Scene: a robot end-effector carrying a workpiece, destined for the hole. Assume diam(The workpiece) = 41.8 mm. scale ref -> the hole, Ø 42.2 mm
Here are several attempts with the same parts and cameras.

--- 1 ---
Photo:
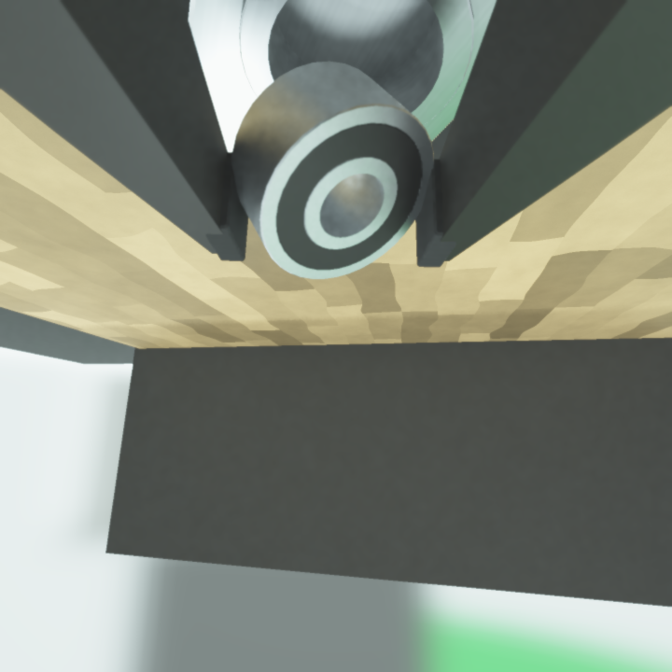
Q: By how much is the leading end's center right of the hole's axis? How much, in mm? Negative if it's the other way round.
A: -8.8
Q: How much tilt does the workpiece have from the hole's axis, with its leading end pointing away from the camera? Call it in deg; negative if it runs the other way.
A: 21
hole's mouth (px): [354, 68]
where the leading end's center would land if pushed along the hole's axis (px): [319, 83]
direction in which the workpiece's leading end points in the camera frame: [-0.44, -0.75, 0.49]

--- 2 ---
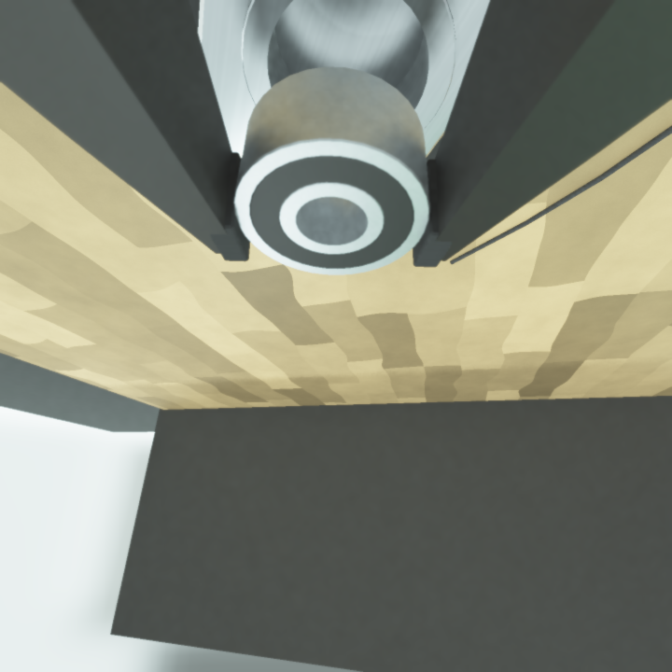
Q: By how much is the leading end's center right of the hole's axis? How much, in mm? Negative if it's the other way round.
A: -2.2
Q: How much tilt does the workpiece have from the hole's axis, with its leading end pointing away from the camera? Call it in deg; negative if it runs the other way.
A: 0
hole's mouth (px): [347, 78]
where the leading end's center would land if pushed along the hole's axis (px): [339, 80]
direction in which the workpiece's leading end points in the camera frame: [0.04, -0.92, 0.39]

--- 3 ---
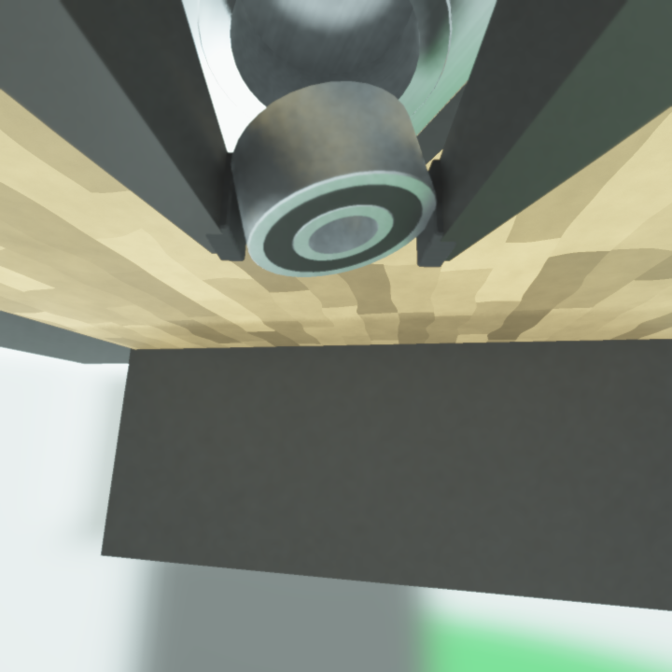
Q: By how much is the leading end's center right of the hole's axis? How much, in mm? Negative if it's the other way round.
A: 0.4
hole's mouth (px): [325, 59]
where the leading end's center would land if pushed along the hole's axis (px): [326, 84]
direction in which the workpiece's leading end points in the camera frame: [-0.24, -0.95, 0.21]

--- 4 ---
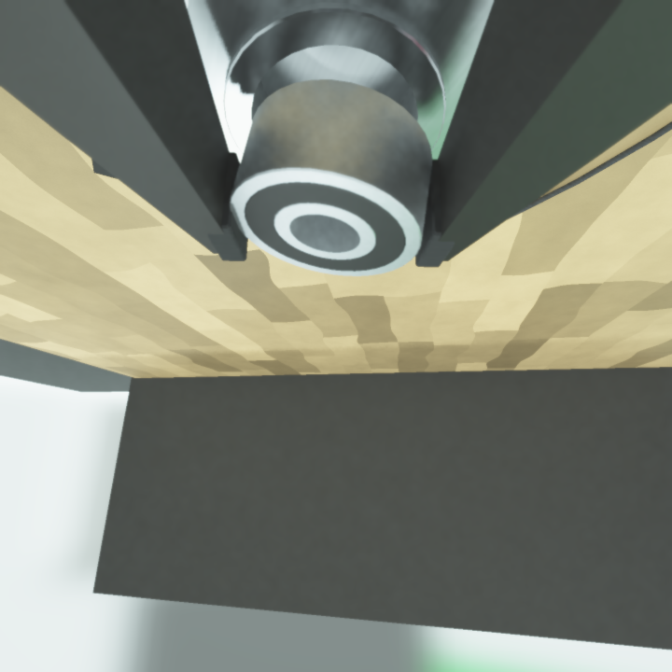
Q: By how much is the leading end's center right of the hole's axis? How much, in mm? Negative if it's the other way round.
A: 1.6
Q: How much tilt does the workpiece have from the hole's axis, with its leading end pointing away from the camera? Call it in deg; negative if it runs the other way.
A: -3
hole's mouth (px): [334, 129]
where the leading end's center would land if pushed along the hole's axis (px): [341, 110]
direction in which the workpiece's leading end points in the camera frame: [0.18, -0.95, 0.24]

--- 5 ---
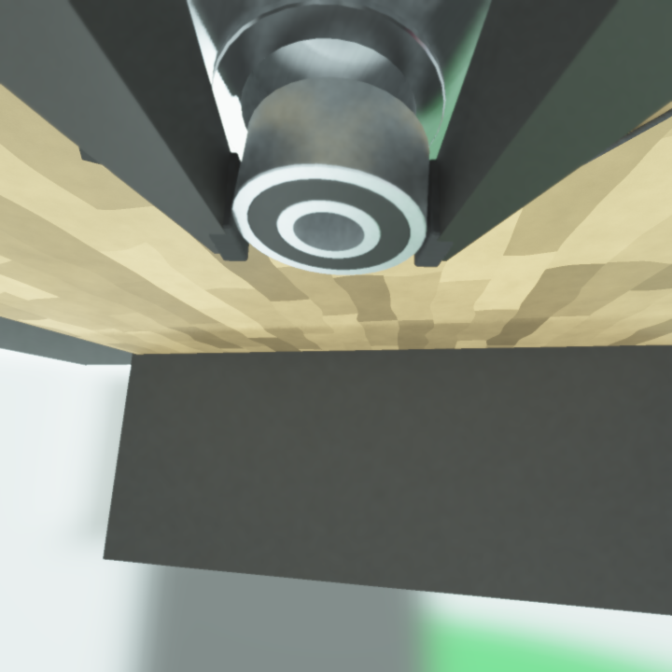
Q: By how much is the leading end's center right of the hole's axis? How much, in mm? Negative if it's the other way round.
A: 2.3
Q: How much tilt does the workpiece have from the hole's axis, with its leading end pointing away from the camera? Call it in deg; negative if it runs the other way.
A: 3
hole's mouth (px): [328, 123]
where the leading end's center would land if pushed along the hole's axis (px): [338, 116]
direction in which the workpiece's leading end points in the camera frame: [0.10, -0.96, 0.27]

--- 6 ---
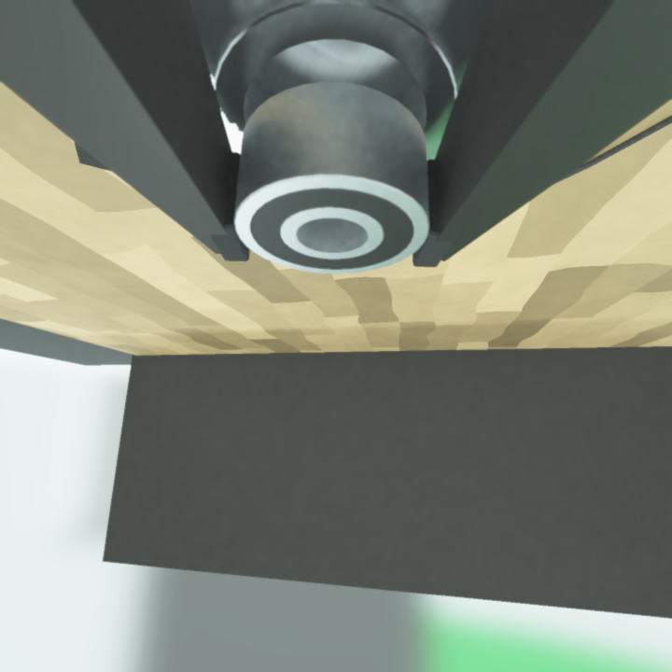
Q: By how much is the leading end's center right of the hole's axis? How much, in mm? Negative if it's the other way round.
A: 0.0
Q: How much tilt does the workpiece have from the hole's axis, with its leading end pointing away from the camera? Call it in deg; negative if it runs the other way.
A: 0
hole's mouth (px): [335, 127]
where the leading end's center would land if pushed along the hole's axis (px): [334, 127]
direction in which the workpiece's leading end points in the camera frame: [0.02, -0.97, 0.23]

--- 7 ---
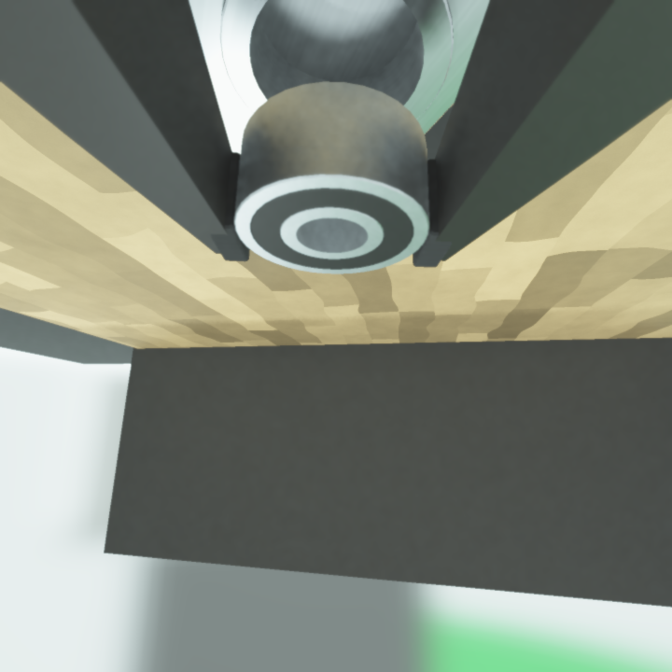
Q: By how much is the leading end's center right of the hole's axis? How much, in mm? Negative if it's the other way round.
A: 0.0
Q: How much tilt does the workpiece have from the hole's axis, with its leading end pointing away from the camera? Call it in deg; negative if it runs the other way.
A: 0
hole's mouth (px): [336, 69]
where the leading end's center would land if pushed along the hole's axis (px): [336, 69]
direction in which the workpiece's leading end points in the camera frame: [0.02, -0.97, 0.23]

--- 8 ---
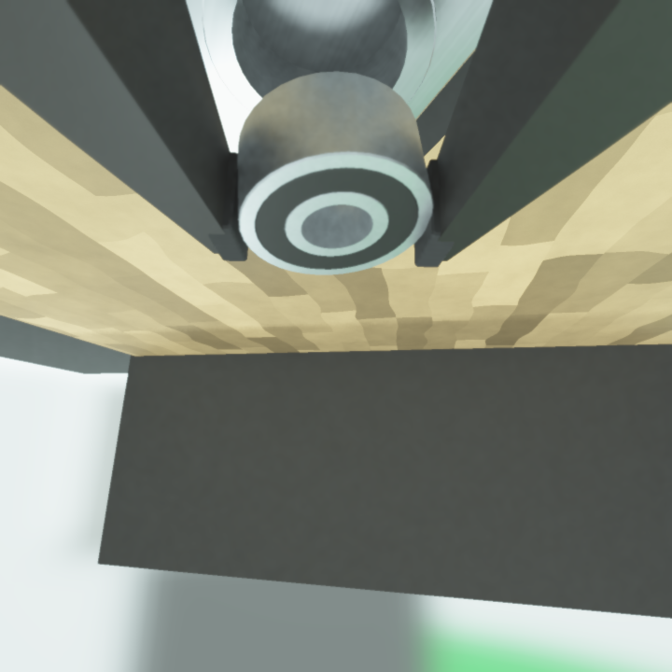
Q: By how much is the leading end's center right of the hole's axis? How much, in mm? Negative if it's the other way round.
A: 3.0
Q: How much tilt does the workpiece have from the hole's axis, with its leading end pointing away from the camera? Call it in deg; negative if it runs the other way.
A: 5
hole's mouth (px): [320, 54]
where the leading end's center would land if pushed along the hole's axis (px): [332, 66]
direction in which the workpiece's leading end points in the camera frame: [-0.10, -0.94, 0.33]
